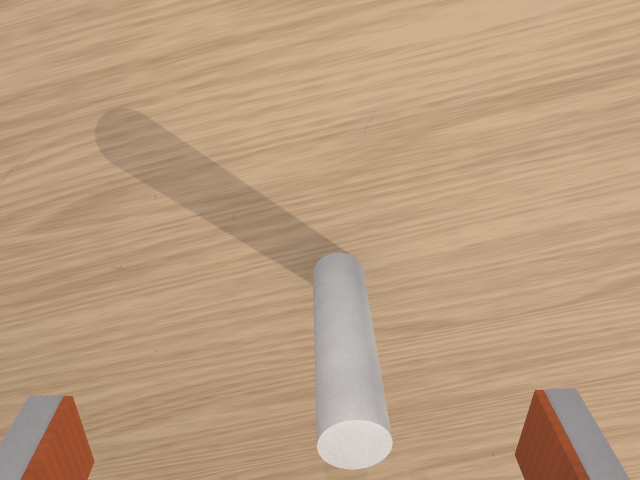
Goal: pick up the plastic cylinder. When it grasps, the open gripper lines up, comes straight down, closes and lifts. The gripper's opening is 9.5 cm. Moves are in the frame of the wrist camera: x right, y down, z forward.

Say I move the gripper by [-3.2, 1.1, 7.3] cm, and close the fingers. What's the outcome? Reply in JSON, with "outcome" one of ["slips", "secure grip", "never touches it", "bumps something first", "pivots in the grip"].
{"outcome": "bumps something first"}
